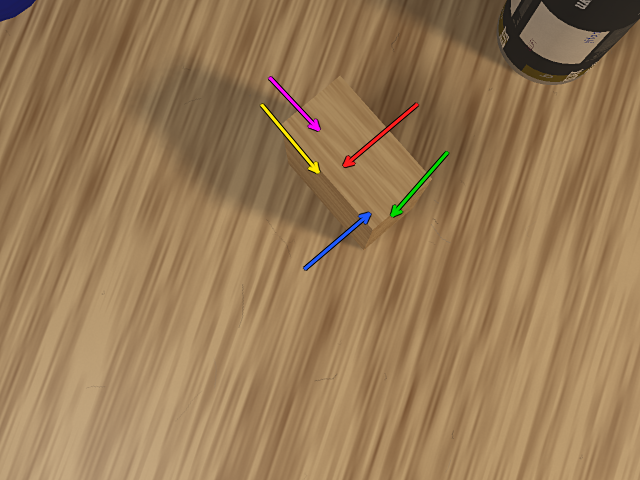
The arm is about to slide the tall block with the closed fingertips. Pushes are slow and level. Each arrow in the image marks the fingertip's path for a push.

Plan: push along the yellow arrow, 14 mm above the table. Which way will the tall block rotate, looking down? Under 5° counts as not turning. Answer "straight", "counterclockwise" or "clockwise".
counterclockwise

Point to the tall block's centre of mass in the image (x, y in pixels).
(352, 170)
